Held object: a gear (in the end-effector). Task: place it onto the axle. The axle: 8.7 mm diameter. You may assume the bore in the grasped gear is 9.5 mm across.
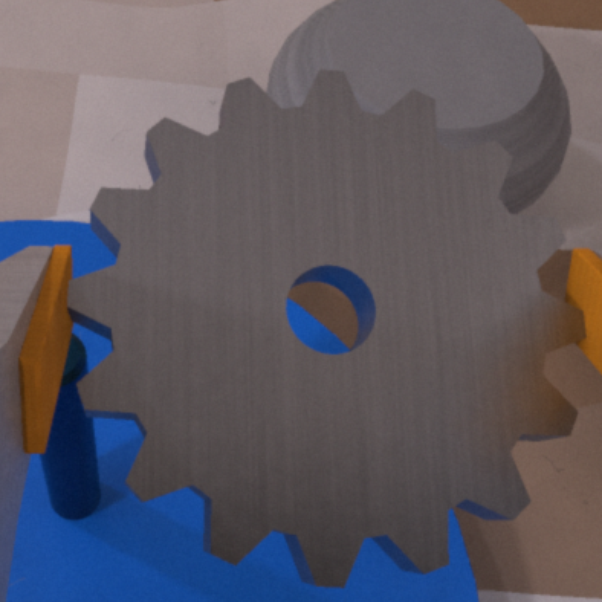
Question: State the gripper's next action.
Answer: Tilt the gear's rear end 3 deg left and 19 deg away from the camera, pivoting on its lower end. Shift the gear 31.2 mm left and 3.3 mm away from the camera. Then slide it straight on.
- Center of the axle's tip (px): [52, 354]
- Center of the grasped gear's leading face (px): [316, 323]
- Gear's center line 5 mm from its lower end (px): [326, 314]
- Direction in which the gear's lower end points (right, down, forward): [-0.07, 0.28, 0.96]
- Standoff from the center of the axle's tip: 16.8 mm
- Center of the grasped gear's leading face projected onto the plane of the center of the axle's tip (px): [296, 390]
